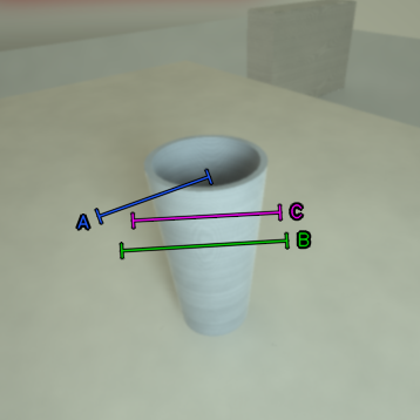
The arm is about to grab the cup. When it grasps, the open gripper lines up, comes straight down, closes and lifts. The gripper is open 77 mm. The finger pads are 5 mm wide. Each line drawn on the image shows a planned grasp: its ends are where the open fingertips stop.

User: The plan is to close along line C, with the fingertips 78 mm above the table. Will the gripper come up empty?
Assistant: No.
